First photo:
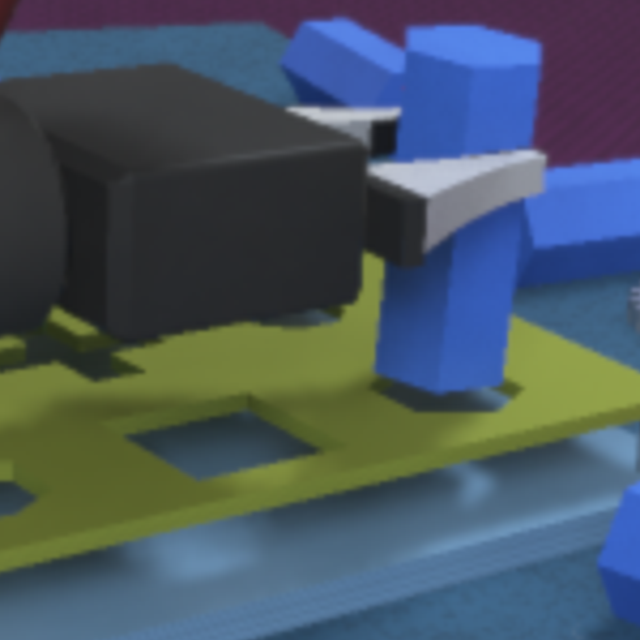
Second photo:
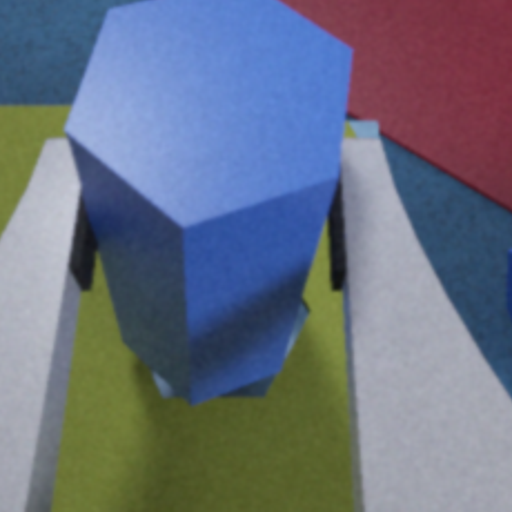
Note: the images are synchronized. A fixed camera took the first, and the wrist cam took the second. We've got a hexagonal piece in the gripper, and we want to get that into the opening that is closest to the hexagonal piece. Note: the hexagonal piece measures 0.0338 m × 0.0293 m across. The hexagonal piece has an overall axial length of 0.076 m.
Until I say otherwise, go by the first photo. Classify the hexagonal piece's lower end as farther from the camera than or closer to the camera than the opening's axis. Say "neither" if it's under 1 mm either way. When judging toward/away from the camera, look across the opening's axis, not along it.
neither

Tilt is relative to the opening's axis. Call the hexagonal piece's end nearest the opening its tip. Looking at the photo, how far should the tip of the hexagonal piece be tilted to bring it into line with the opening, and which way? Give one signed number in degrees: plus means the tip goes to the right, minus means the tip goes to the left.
3°

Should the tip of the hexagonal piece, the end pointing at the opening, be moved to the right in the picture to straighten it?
Yes

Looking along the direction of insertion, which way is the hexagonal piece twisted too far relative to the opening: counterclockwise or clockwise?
counterclockwise

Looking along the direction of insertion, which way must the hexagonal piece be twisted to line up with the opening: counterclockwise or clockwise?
clockwise

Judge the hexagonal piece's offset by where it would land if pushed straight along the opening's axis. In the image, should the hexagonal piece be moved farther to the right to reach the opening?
Yes

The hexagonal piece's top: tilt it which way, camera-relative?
Away from the camera.

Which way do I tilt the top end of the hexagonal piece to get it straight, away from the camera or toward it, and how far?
Away from the camera, 3 degrees
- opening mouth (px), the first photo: (446, 387)
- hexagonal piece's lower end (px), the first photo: (438, 364)
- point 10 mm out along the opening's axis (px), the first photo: (449, 346)
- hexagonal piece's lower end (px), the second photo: (210, 311)
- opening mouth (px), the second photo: (217, 310)
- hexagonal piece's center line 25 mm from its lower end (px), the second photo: (211, 260)
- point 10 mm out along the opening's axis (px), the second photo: (214, 292)
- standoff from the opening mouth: 5.6 mm
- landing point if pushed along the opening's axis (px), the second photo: (211, 320)
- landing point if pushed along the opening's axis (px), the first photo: (437, 387)

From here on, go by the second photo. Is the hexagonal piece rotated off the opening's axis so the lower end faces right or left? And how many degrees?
4 degrees left

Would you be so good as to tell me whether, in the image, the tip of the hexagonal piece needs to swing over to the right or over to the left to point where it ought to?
It needs to swing 4° over to the right.
